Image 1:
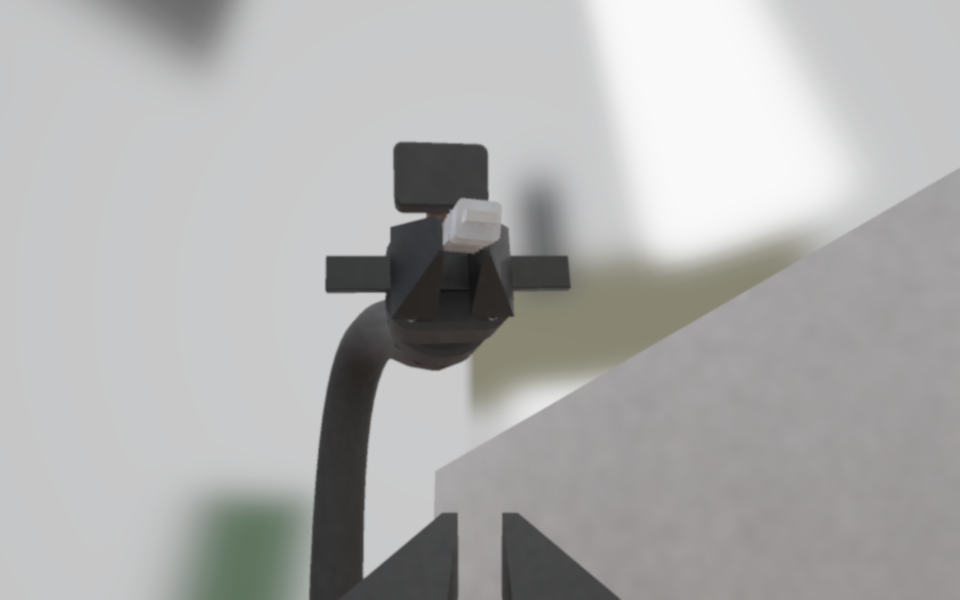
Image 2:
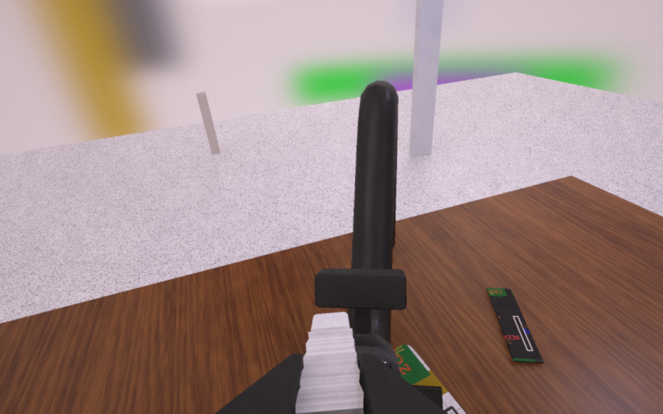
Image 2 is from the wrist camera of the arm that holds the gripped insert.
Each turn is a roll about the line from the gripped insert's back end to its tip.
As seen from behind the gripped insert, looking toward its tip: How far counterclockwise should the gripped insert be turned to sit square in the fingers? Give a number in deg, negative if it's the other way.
-5
